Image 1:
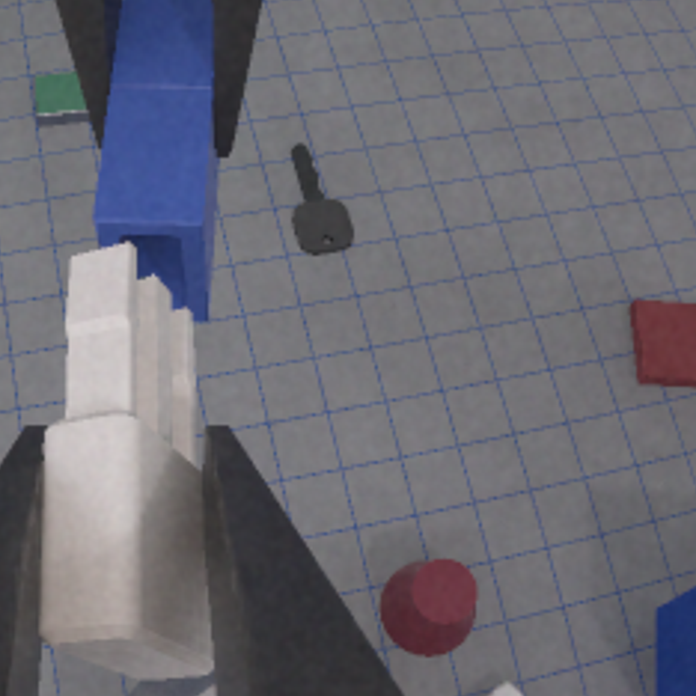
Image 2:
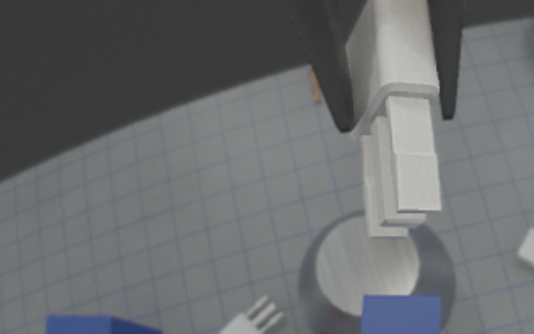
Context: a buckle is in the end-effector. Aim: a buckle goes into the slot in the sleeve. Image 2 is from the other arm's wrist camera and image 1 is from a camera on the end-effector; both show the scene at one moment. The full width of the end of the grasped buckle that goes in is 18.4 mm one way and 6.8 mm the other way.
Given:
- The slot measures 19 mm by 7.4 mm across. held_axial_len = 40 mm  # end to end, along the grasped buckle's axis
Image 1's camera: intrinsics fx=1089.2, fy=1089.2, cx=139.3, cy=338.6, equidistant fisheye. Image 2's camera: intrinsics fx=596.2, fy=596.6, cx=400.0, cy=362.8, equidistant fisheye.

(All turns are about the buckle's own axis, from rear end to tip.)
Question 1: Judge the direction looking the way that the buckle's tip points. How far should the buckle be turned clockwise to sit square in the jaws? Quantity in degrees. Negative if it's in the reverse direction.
+25
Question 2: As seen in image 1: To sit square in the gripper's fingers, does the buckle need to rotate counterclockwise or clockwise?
clockwise
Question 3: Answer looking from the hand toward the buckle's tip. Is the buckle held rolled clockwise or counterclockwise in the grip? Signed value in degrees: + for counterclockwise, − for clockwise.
+25
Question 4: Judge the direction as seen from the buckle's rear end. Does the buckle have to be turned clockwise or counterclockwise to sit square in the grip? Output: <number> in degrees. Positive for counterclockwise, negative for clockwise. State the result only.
-25
